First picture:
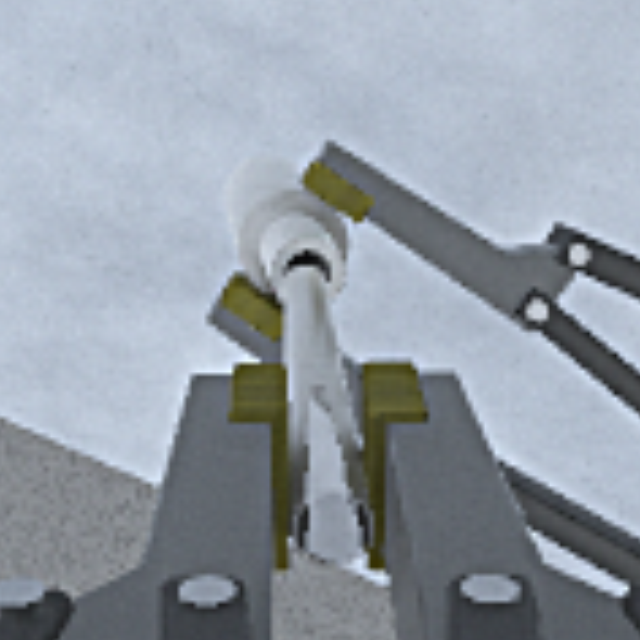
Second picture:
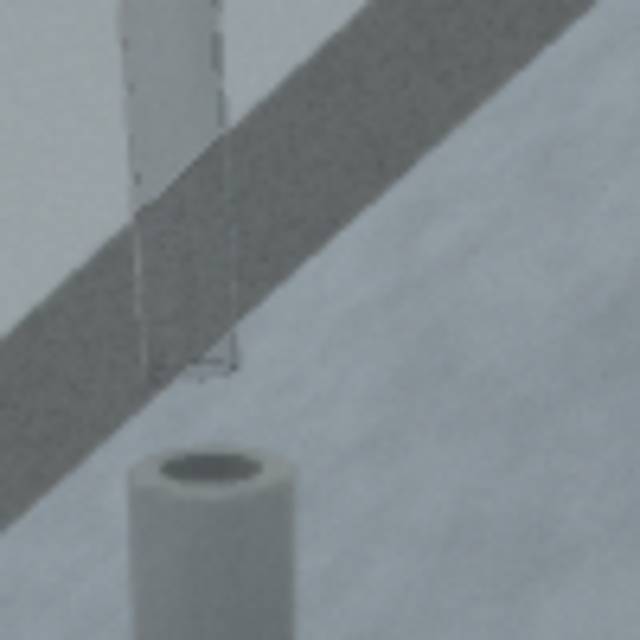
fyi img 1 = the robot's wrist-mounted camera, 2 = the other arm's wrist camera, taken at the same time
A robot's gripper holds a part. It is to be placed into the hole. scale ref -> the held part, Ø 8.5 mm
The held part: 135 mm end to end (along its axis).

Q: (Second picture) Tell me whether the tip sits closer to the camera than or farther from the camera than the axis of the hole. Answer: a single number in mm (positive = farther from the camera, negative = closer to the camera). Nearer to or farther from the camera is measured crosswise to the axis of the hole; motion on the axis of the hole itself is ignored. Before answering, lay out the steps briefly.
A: Tip at [191, 371], hole at [210, 468]
Gap along the axis ≈ 8.7 mm
Pushed straight in, it lands at [193, 466]
Its miss has a component of 1.8 px farther from the camera
Scale that way ≈ 3.27 px/mm
Offset = 1.8 / 3.27 = 0.6 mm
Answer: 0.6

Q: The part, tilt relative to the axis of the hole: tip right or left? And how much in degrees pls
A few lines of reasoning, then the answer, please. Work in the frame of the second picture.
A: Tip at [191, 371]
20 mm back along its center line: [176, 135]
If it were straight, that would be at [186, 135]
The difference has a component of 9.8 px left
At about 11.97 px/mm, that's 9.8 / 11.97 = 0.8 mm
Its tail end leans asin(0.8 / 20) = 2° that way, so its tip points right
Answer: 2° right

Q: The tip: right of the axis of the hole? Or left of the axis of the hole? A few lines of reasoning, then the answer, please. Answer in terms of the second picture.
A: Tip at [191, 371], hole at [210, 468]
Gap along the axis ≈ 8.7 mm
Pushed straight in, it lands at [193, 466]
Its miss has a component of 17.5 px left
Scale that way ≈ 11.16 px/mm
Offset = 17.5 / 11.16 = 1.6 mm
Answer: Left

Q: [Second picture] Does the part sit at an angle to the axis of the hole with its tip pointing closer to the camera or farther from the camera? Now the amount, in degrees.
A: 3° closer
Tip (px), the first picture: [305, 285]
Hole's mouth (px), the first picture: [308, 273]
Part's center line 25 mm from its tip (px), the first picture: [307, 311]
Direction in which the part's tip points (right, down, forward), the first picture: [0.01, -0.17, 0.98]
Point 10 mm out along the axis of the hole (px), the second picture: [209, 358]
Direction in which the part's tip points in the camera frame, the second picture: [0.07, 0.94, 0.33]
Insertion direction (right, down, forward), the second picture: [0.03, 0.92, 0.39]
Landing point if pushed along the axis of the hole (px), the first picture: [301, 277]

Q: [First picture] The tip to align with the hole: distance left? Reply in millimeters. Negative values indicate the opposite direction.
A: -1.4

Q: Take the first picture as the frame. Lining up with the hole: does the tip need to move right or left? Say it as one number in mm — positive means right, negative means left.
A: 1.4
